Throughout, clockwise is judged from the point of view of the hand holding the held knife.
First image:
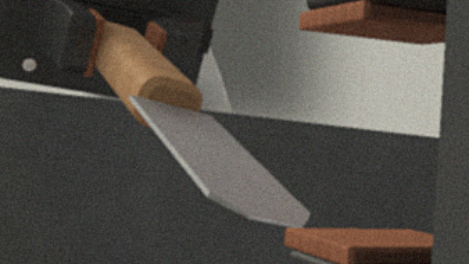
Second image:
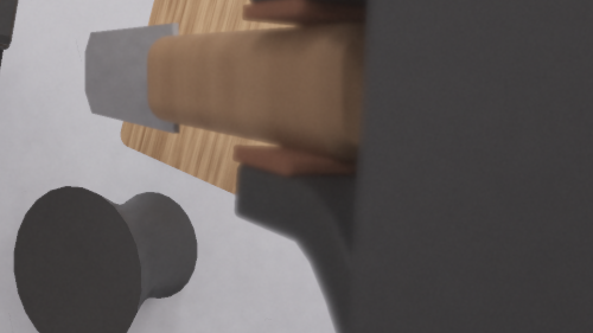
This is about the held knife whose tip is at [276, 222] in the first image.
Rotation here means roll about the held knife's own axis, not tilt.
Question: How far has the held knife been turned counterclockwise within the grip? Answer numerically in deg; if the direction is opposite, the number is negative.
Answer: 5
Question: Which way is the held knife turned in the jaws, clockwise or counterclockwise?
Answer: Counterclockwise
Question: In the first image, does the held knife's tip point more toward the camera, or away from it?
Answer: Toward
